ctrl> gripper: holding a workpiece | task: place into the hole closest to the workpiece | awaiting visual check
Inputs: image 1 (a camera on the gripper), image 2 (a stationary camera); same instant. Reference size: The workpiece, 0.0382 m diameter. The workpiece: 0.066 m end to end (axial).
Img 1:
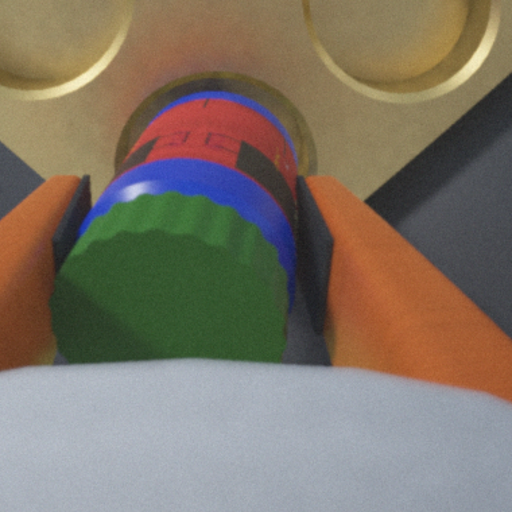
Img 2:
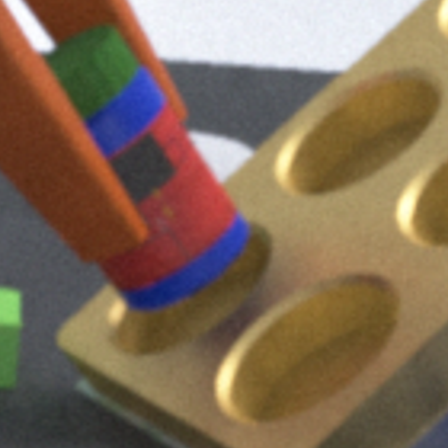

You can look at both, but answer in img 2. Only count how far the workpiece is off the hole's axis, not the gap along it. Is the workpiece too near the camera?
Yes
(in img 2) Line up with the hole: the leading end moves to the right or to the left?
Left
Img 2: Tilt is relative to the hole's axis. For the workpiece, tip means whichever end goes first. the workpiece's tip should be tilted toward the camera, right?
no
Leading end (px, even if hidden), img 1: (218, 165)
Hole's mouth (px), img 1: (216, 172)
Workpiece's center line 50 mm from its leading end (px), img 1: (181, 279)
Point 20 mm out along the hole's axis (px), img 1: (219, 204)
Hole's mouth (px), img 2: (188, 287)
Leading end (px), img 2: (190, 271)
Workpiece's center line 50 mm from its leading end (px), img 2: (86, 115)
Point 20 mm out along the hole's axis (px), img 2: (148, 231)
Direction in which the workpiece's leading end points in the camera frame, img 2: [0.52, 0.79, 0.33]
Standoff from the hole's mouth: 4.5 mm
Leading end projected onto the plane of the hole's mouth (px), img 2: (199, 283)
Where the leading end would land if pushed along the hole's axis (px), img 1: (217, 159)
